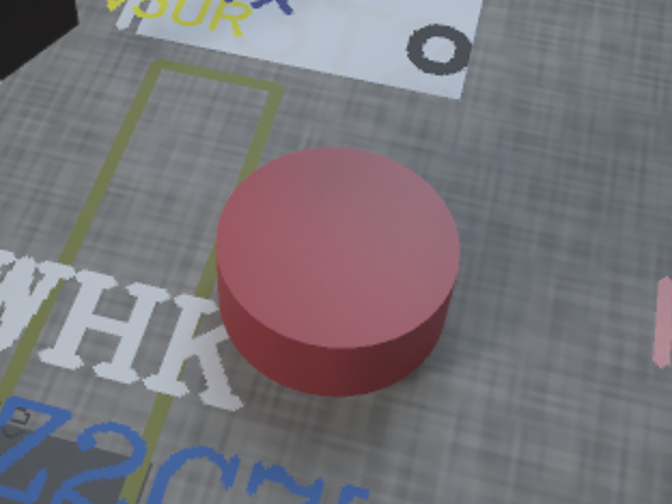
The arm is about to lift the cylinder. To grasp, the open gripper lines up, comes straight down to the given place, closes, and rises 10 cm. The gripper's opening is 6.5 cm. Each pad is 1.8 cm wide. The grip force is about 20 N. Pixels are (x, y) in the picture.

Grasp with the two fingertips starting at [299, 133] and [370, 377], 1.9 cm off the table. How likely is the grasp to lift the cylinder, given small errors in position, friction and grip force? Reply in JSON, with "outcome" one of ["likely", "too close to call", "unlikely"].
{"outcome": "too close to call"}
